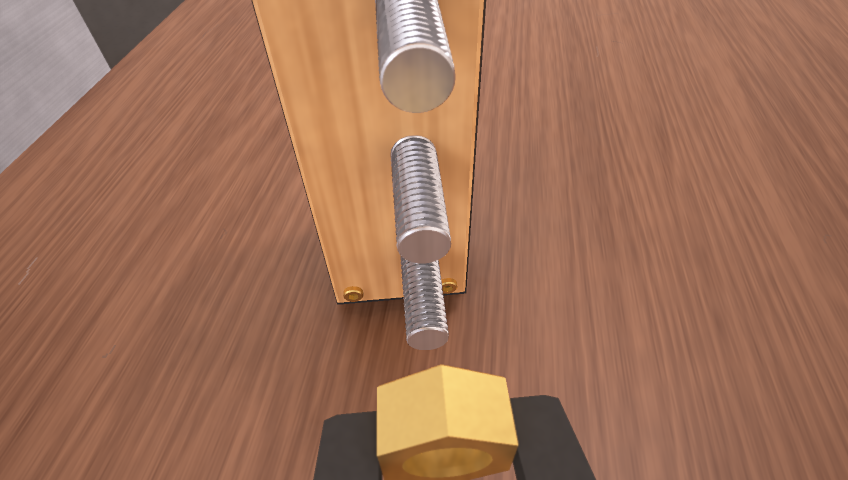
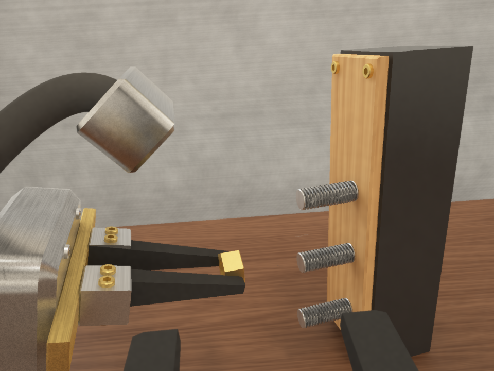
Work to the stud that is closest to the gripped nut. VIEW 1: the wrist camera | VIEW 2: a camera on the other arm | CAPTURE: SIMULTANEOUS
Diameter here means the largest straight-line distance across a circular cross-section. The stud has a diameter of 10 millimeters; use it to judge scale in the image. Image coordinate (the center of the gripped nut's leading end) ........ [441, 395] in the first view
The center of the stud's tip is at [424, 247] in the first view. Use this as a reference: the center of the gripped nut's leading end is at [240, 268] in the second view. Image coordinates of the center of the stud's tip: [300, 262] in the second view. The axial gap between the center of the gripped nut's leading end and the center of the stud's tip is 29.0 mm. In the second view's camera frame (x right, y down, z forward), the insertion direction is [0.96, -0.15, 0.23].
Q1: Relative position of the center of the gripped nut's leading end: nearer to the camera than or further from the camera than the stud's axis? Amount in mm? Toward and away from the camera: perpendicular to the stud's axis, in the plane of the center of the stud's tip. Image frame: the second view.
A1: nearer, 2 mm
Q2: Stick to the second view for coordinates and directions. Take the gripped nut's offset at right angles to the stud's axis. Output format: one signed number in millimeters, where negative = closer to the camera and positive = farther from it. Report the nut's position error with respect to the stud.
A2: -2
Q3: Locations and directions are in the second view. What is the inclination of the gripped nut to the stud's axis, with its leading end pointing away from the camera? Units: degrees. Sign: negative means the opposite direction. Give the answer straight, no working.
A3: -1
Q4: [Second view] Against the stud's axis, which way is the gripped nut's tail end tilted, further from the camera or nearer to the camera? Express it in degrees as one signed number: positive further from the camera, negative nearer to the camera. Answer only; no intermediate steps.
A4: 1
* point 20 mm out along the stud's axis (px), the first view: [436, 348]
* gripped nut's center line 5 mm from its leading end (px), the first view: [444, 434]
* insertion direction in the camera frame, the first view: [-0.09, -0.75, 0.66]
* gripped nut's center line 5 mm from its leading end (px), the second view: [229, 270]
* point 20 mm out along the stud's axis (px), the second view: [259, 271]
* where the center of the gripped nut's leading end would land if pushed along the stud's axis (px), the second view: [299, 256]
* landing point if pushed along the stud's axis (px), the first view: [422, 233]
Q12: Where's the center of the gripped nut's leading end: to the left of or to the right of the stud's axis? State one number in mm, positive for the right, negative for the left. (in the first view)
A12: 0
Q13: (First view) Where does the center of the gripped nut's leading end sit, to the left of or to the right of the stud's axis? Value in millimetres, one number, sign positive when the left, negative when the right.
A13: 0
